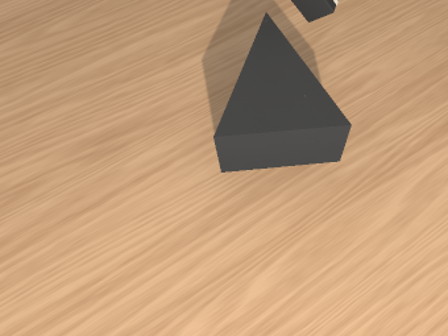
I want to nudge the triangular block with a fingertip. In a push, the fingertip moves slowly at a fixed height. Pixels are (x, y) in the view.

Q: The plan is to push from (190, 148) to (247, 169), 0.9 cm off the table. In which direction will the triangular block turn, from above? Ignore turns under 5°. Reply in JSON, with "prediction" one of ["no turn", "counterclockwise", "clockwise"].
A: {"prediction": "counterclockwise"}
